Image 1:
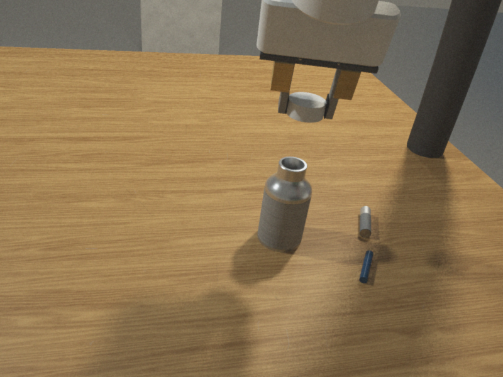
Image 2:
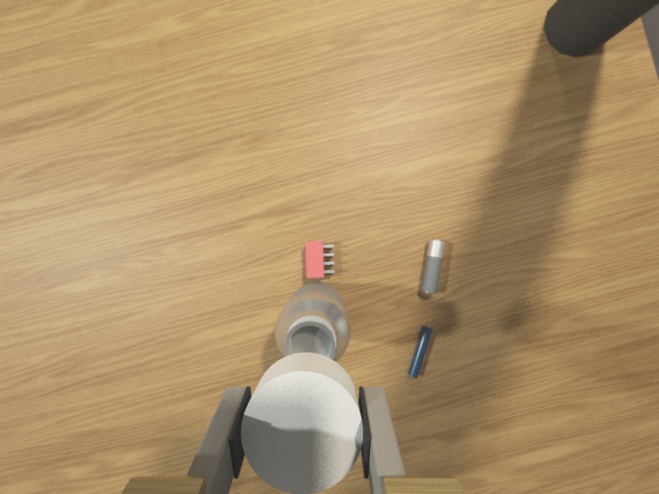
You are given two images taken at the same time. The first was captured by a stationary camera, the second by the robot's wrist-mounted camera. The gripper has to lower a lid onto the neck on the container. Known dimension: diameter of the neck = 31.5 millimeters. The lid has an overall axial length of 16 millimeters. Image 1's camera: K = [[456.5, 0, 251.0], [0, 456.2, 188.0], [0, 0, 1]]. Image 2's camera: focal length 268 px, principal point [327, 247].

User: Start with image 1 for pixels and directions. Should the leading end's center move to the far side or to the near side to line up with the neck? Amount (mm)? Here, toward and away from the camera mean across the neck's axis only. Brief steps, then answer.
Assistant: Image 1: leading end at [304, 114], neck at [293, 163]
Image 2: leading end at [306, 403], neck at [310, 347]
Let g be the gap along the axis, d the offset away from image 1's camera, and s the offset to the right in image 1
s ≈ 2.2 mm
In image 1 it looks 51.3 mm out along the axis: 0.86 g + 0.5 d = 51.3
In image 2 it looks 19.5 mm out along the axis: 0.34 g - 0.94 d - 0.04 s = 19.5
Solving: g = 59.3 mm, d = 0.6 mm
Answer: 0.6 mm to the near side
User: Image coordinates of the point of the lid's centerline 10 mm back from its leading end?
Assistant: [306, 105]
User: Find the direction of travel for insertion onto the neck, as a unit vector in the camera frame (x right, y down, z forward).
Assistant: [-0.11, 0.82, 0.56]
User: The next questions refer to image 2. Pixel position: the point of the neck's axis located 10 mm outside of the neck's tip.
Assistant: [308, 354]
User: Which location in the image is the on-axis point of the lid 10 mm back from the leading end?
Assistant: [303, 420]
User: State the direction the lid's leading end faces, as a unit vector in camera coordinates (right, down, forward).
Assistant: [0.00, 0.01, 1.00]
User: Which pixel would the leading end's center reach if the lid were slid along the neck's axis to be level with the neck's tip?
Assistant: [313, 347]
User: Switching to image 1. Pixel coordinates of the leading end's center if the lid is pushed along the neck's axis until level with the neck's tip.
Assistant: [295, 163]
